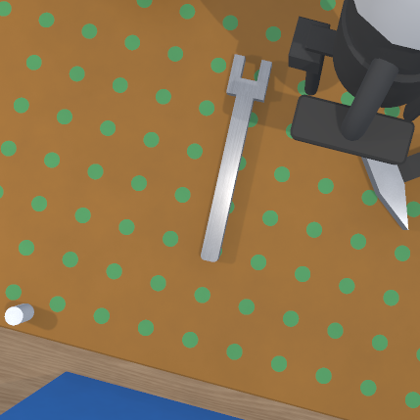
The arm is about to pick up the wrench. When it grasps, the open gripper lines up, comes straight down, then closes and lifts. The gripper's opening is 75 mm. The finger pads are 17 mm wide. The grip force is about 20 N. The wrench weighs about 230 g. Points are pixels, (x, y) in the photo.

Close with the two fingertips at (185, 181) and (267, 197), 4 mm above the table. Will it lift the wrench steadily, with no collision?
Yes.
